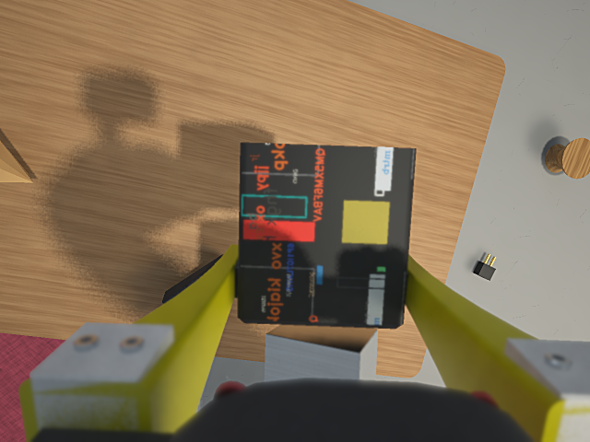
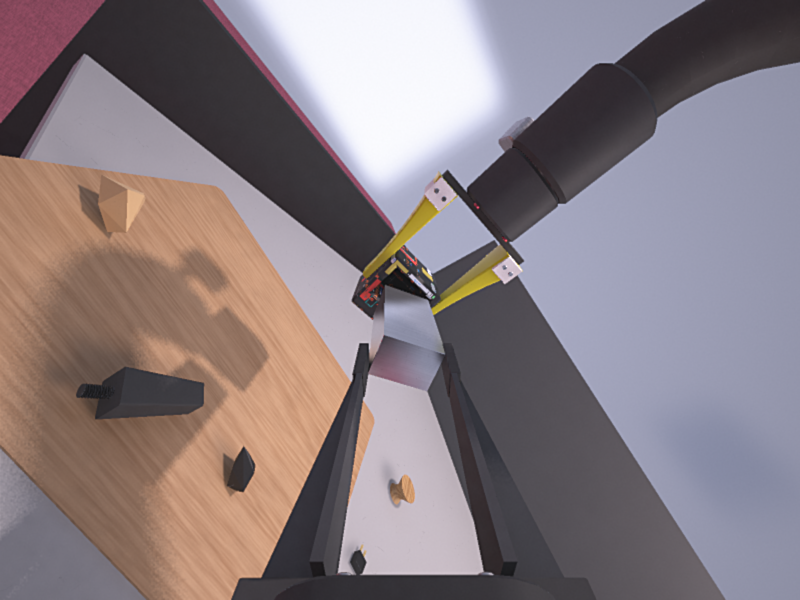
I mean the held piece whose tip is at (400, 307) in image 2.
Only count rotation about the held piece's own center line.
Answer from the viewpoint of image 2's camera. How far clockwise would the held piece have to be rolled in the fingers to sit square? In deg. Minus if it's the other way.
-21
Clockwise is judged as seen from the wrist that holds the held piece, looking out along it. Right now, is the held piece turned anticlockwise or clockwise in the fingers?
Clockwise
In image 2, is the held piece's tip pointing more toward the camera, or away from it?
Away
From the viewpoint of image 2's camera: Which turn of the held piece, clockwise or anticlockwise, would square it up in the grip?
Anticlockwise
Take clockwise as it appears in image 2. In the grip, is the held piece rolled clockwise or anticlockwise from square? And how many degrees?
21° clockwise
